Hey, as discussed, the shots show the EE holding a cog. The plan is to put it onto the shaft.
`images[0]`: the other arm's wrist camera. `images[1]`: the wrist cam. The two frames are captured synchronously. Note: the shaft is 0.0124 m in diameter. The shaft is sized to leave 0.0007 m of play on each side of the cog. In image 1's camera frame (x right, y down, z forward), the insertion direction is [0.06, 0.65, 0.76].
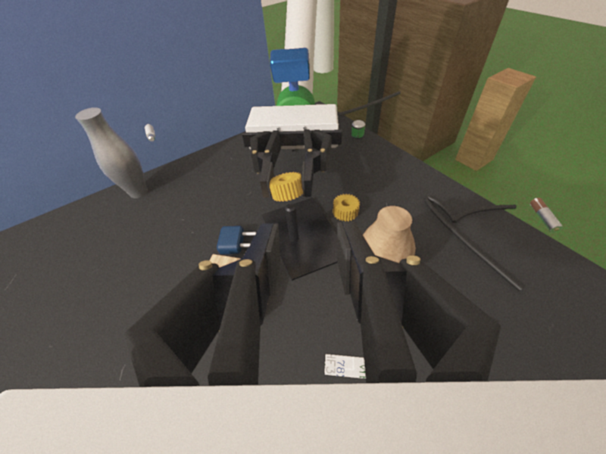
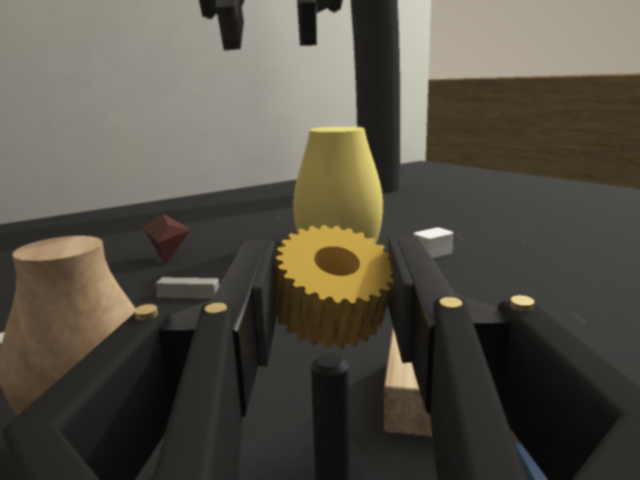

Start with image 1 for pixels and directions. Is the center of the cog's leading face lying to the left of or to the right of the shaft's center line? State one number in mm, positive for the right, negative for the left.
0

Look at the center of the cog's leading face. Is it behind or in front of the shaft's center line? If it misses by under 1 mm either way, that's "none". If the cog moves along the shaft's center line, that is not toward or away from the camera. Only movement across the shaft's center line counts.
none

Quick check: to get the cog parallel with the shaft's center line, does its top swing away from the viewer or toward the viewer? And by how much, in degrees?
Toward, 21 deg

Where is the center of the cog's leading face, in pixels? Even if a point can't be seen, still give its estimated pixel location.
(288, 194)

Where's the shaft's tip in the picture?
(290, 206)

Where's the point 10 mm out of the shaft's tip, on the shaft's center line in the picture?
(289, 200)

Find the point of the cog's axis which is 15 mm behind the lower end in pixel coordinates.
(285, 181)

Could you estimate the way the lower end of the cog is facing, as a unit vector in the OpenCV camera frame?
[0.21, 0.85, 0.48]

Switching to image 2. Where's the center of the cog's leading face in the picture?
(327, 305)

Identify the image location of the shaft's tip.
(329, 360)

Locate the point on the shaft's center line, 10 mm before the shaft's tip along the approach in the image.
(328, 332)

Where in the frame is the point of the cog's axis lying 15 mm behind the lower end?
(335, 269)

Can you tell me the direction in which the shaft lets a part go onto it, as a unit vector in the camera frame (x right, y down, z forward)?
[0.02, 0.95, 0.30]

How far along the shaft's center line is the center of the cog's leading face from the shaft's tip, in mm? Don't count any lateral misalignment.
19 mm

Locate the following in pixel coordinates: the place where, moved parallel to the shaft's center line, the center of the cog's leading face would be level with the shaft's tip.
(329, 360)

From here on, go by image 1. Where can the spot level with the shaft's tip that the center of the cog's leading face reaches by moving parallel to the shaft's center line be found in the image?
(290, 206)

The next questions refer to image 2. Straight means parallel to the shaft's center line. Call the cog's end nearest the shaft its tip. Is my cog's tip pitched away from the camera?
Yes.

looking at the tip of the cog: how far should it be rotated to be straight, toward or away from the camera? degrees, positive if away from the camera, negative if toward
-20°
